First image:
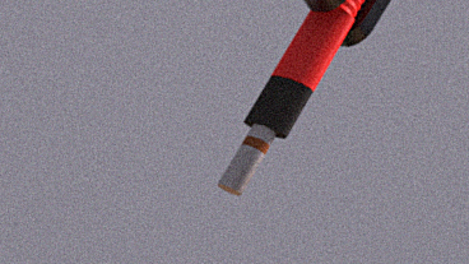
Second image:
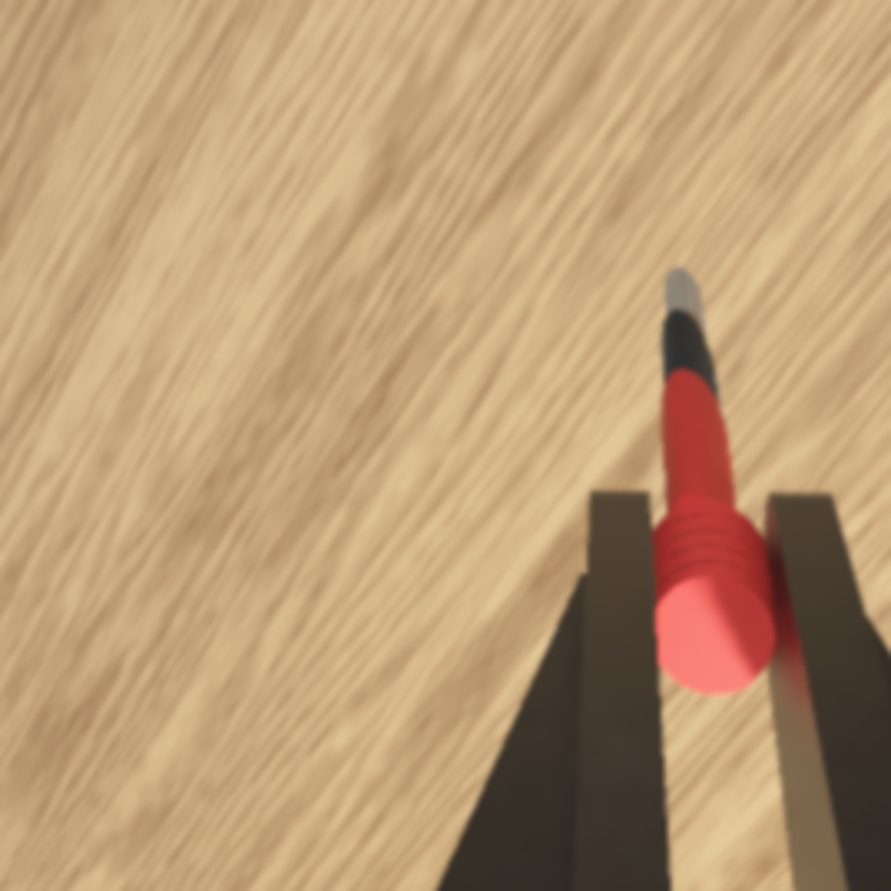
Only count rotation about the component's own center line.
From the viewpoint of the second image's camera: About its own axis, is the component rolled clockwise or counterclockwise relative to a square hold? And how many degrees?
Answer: Counterclockwise, 15°
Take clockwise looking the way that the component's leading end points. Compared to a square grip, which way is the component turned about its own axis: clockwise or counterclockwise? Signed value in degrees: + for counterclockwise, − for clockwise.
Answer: 15
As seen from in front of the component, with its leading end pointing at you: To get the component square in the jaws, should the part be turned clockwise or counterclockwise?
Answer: Counterclockwise
